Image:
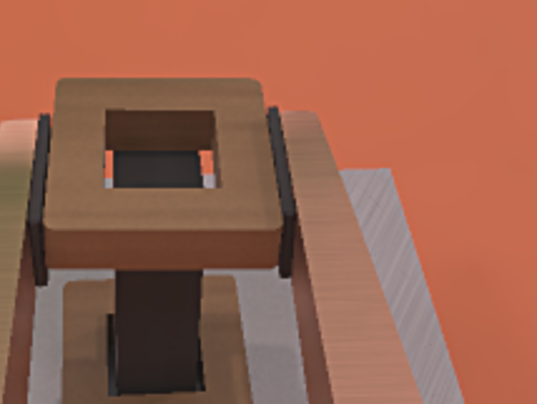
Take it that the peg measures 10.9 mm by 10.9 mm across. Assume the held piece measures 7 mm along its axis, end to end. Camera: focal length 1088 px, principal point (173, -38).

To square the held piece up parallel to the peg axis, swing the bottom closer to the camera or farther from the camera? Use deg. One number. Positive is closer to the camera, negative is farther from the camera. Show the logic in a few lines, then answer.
If it were straight, the held piece would be seen about 43° from end-on
It's seen about 46° from end-on
Its top leans 46 - 43 = 3° farther from the camera, so its bottom points closer to the camera
=> -3
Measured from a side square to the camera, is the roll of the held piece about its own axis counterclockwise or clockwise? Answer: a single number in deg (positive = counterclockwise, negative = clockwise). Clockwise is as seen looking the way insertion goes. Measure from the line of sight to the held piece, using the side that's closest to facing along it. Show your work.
Across its bottom, its midline runs from (51, 188) to (266, 188)
Square to the camera, that would run from (52, 184) to (267, 192)
So it's rolled about 3° counterclockwise
=> 3
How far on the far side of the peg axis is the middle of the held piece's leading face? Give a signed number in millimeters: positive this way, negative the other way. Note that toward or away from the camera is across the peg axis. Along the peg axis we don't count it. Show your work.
Bottom at (159, 188), peg at (158, 176)
Gap along the axis ≈ 0.9 mm
Pushed straight on, it lands at (159, 193)
Its miss has a component of 17.2 px closer to the camera
Scale that way ≈ 6.11 px/mm
Offset = 17.2 / 6.11 = 2.8 mm
=> -2.8
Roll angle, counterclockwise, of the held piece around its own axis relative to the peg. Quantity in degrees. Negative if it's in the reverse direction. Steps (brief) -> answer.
Across its bottom, its midline runs from (51, 188) to (266, 188)
Matched to the peg, that would run from (51, 191) to (266, 185)
So it's rolled about 2° clockwise
=> -2
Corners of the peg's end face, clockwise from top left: (112, 145), (198, 143), (206, 208), (114, 211)
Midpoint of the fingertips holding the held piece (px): (159, 141)
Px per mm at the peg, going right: 8.2
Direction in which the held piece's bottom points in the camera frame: [-0.03, 0.84, 0.54]
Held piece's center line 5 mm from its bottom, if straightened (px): (160, 158)
